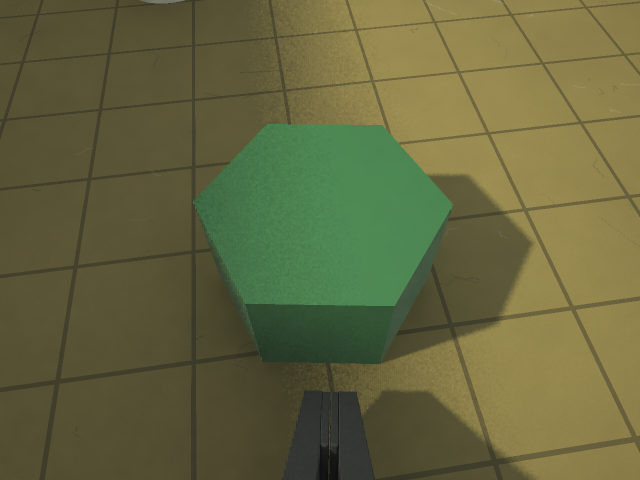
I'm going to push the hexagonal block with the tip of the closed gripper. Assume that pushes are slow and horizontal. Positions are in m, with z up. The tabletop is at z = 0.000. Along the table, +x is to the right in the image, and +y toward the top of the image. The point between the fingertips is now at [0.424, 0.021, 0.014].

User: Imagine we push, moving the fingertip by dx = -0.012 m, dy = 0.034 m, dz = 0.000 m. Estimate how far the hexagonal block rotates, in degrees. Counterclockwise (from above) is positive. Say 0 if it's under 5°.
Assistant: -10

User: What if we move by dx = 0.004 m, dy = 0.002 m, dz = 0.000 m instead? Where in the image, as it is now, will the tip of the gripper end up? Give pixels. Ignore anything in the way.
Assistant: [346, 423]

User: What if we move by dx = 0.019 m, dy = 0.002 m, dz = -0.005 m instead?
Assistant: [405, 426]

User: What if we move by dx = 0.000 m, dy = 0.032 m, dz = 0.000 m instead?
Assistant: [328, 312]
